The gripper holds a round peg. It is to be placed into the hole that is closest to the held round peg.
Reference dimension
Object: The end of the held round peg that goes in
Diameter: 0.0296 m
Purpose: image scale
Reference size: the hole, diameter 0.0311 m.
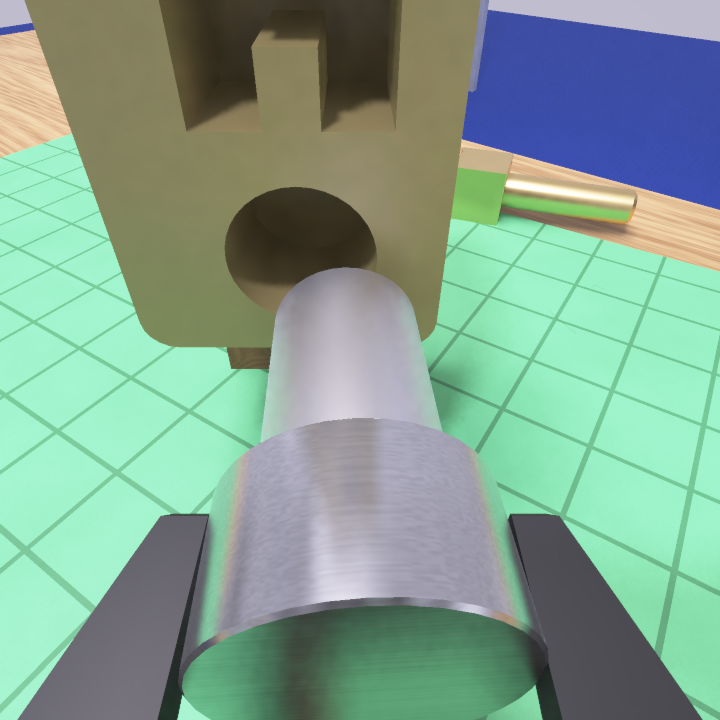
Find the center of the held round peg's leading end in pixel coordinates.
(345, 329)
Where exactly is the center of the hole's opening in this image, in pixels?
(301, 259)
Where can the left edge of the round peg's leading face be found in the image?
(274, 325)
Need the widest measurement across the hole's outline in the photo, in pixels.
153 px
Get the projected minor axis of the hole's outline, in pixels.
130 px
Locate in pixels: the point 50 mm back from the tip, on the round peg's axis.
(358, 547)
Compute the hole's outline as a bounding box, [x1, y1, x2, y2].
[224, 187, 376, 318]
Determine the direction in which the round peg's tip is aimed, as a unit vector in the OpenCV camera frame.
[-0.05, -0.64, 0.76]
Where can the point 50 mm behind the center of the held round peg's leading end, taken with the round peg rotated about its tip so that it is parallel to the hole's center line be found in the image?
(342, 556)
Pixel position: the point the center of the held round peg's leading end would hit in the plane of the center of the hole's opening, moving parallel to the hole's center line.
(346, 306)
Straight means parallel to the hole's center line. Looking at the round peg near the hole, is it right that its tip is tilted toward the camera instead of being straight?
No
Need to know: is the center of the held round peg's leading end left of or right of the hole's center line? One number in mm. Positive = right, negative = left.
10.1
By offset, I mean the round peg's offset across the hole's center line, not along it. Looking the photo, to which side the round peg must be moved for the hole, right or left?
Left
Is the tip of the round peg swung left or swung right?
It's swung left.
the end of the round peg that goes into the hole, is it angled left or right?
left
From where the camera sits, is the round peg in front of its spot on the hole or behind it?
behind
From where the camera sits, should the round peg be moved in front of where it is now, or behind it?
in front
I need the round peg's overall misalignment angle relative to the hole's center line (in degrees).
4 deg
